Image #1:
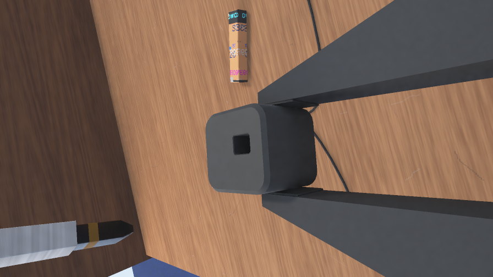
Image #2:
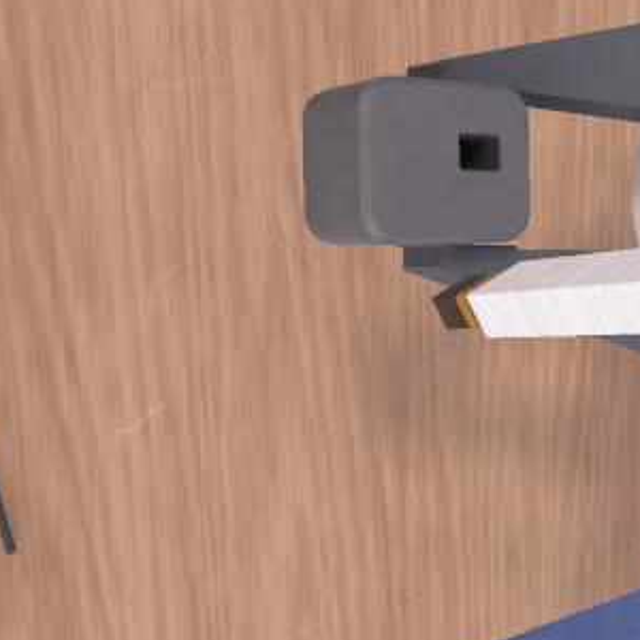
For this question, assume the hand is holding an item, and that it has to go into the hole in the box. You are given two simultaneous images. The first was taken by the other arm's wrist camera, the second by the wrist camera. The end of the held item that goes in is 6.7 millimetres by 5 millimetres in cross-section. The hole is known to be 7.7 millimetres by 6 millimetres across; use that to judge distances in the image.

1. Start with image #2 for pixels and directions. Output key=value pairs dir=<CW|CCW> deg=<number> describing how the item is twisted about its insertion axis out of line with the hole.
dir=CCW deg=25.6
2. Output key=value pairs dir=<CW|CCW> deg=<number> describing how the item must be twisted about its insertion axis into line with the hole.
dir=CW deg=25.6
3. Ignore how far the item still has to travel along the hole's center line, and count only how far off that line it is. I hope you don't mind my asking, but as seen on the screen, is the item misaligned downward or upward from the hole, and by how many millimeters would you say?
Downward, 23.1 mm
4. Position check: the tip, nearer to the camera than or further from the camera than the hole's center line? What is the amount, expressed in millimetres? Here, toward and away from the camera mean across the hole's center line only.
21.9 mm nearer
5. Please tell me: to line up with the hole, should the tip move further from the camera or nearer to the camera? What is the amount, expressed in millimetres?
21.9 mm further
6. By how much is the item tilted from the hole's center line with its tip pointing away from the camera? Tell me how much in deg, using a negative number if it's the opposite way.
-1.9
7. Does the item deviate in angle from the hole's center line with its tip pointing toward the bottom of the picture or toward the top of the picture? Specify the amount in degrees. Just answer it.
4.2° down
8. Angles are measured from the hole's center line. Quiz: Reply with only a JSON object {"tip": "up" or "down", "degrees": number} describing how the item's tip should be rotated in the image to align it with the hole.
{"tip": "up", "degrees": 4.2}
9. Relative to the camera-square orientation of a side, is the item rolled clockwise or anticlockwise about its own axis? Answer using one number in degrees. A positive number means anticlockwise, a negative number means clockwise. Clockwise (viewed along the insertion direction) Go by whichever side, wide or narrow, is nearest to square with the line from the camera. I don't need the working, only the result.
+25.3
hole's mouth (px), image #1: (241, 144)
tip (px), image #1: (131, 229)
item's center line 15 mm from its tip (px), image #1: (74, 238)
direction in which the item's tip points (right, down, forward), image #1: [0.73, 0.07, 0.68]
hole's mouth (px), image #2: (480, 152)
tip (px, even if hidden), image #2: (443, 303)
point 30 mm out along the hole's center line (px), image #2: (580, 140)
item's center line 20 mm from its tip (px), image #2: (523, 297)
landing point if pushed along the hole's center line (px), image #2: (361, 296)
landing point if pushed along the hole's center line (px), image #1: (207, 213)
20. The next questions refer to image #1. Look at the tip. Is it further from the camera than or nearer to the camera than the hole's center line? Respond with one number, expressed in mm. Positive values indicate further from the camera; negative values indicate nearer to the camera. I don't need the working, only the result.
+23.5
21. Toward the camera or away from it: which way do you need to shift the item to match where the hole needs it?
Toward
